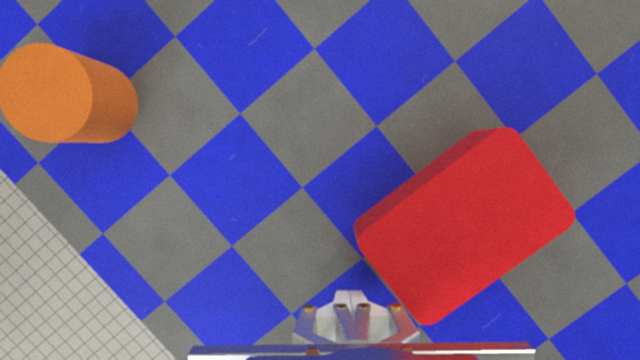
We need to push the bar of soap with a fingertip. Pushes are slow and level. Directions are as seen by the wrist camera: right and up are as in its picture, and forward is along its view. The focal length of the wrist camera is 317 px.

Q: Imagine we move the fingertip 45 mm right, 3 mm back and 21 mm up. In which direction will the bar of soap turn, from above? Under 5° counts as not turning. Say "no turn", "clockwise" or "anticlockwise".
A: anticlockwise

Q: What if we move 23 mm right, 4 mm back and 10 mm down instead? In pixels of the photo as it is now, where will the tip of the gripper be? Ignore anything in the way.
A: [393, 327]

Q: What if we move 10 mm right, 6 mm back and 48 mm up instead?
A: [370, 218]
